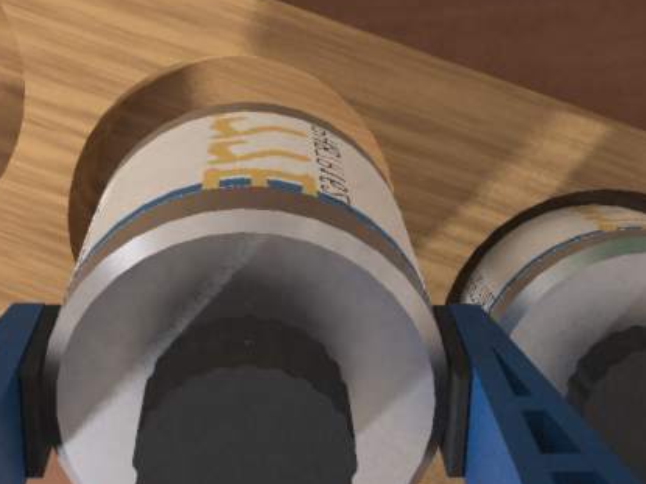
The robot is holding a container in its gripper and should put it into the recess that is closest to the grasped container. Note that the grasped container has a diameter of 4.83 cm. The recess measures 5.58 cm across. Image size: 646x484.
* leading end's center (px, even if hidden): [248, 247]
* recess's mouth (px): [230, 220]
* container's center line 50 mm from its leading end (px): [246, 412]
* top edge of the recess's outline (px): [229, 54]
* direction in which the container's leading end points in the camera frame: [-0.02, -0.34, 0.94]
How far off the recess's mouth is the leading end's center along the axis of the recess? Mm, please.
Unclear when looking along the axis: probably 4 to 24 mm. A side view would help.
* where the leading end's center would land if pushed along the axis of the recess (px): [256, 234]
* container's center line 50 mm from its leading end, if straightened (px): [207, 312]
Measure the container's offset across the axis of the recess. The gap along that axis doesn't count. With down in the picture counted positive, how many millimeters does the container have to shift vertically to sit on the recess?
-2.4 mm
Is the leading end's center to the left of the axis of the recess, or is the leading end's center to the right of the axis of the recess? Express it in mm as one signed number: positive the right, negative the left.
4.5
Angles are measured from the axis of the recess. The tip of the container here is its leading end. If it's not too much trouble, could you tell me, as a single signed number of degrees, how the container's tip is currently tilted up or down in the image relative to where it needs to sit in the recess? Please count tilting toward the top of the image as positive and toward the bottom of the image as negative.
+14°
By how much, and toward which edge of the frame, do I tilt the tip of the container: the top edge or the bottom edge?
14° toward the bottom edge
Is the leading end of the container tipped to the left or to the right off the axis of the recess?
left
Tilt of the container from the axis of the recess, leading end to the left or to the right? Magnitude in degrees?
left, 5°
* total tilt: 15°
